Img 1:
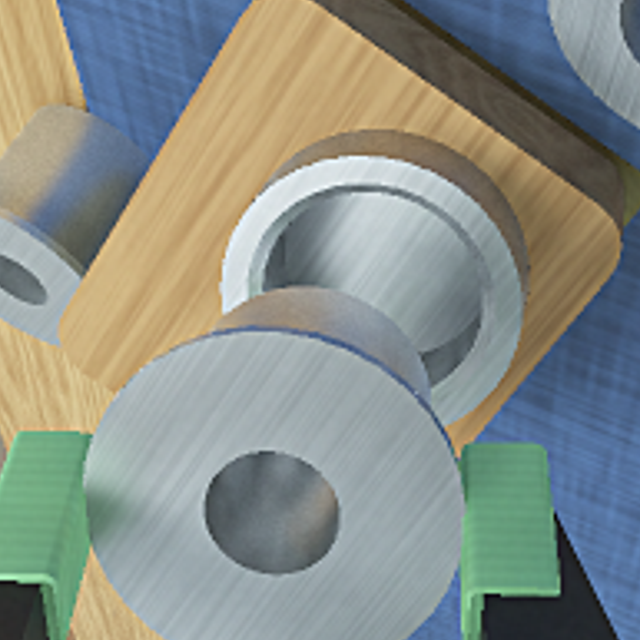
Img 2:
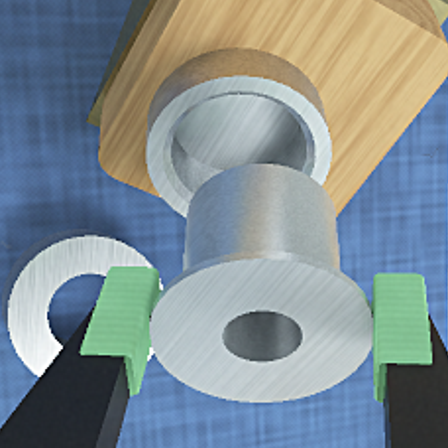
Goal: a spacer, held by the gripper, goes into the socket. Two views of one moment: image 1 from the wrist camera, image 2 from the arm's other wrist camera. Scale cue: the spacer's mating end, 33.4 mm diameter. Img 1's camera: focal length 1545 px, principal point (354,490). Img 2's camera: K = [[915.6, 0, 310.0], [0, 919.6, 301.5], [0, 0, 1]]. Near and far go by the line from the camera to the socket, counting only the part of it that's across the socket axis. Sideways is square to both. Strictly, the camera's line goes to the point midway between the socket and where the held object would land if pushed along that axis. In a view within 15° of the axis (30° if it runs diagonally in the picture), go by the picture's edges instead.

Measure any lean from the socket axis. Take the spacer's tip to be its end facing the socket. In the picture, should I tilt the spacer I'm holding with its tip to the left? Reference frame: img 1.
No

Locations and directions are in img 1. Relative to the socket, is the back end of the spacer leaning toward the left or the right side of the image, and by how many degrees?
Toward the right side, 2.2 degrees

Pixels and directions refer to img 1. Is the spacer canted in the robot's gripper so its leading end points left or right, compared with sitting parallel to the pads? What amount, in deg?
Right, 4.2°

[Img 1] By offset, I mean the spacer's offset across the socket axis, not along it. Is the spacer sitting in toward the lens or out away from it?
out

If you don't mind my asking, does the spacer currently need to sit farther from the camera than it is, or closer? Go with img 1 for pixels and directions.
closer

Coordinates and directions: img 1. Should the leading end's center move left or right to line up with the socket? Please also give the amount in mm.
Right, 2.2 mm

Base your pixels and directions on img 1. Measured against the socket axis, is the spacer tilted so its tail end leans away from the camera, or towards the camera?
Towards
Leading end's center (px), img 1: (309,404)
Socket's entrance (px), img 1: (369,304)
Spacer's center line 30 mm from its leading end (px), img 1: (276,501)
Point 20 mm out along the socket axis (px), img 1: (345,361)
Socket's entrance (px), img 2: (240,158)
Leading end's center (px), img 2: (261,221)
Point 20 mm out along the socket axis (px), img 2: (244,209)
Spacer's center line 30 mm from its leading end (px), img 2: (262,324)
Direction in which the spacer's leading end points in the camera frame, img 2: [-0.04, -0.75, 0.66]
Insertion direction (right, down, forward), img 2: [-0.11, -0.69, 0.71]
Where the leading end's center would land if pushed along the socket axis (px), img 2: (253,148)
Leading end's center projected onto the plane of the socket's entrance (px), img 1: (346,320)

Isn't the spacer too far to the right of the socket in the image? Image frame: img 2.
Yes

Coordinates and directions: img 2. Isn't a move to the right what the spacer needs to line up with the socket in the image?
No
